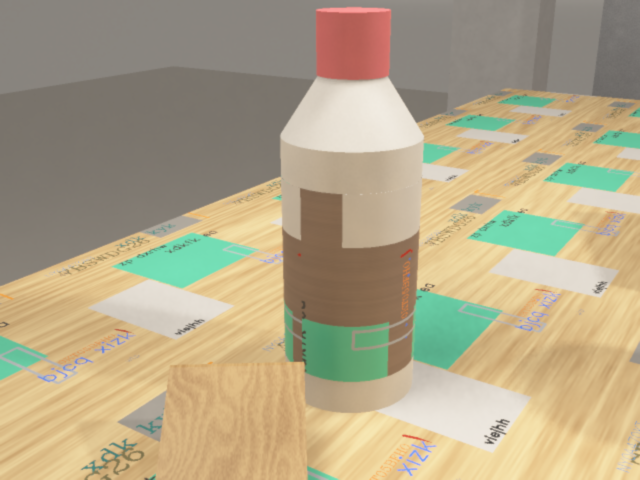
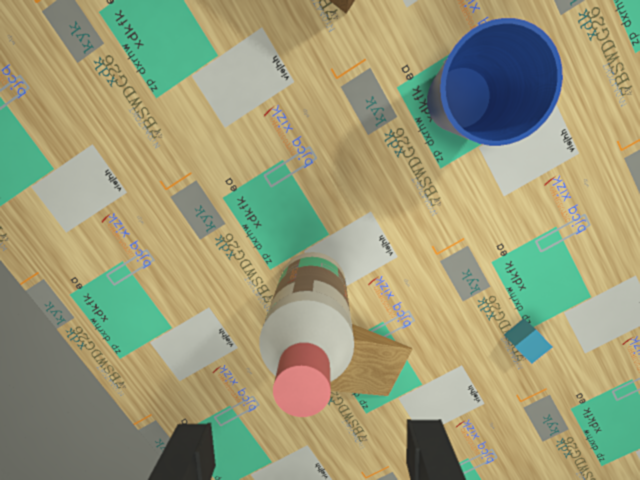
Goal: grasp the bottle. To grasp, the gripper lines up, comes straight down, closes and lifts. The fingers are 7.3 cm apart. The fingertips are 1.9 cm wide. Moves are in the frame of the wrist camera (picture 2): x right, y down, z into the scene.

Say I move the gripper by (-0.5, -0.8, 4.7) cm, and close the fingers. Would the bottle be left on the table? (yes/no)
no

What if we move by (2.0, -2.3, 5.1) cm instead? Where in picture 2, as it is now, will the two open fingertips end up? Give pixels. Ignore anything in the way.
(279, 347) and (423, 343)

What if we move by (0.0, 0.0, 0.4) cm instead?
(216, 438) and (403, 435)

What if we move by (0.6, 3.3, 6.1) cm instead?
(254, 448) and (392, 446)

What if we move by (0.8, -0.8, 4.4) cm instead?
(253, 382) and (403, 379)

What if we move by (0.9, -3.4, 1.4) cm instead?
(244, 344) and (421, 340)

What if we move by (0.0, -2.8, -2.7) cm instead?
(191, 398) and (424, 393)
